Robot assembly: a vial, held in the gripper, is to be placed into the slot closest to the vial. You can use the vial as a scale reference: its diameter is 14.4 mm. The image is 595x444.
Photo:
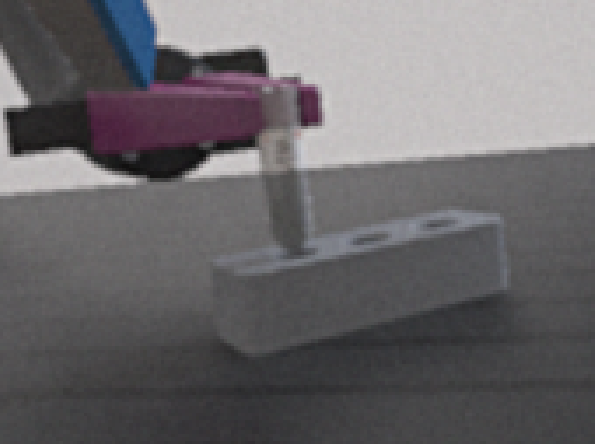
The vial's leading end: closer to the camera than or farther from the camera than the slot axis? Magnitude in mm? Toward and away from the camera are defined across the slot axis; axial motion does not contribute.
Unclear from this view: somewhere between 4.0 mm closer and 21.0 mm farther. A closer look or another angle would help.
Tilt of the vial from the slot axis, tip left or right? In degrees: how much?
left, 0.3 deg
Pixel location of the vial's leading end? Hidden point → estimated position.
(292, 251)
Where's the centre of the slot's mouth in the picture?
(293, 254)
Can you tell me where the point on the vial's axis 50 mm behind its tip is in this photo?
(275, 99)
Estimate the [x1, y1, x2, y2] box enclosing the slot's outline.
[270, 249, 316, 259]
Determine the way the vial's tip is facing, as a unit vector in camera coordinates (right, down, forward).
[0.11, 0.99, 0.07]
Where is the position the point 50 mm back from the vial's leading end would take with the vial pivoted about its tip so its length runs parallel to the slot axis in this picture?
(274, 99)
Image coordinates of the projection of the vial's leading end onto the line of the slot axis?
(292, 251)
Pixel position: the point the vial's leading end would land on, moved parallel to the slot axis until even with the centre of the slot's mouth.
(293, 254)
